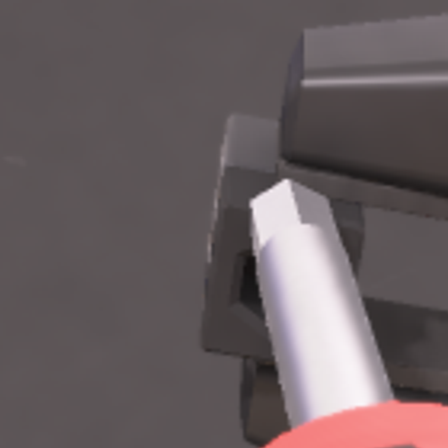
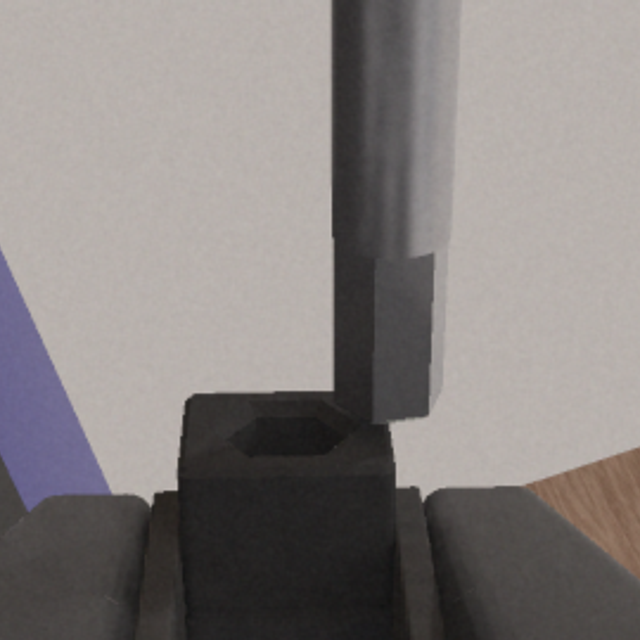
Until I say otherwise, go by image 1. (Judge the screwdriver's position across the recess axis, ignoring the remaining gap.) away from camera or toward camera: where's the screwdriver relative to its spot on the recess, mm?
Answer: toward camera, 5.7 mm

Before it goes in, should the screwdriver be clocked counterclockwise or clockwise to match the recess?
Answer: clockwise

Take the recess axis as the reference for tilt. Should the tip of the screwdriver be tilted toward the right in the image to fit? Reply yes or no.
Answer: yes

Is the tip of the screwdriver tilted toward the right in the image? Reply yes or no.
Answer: no
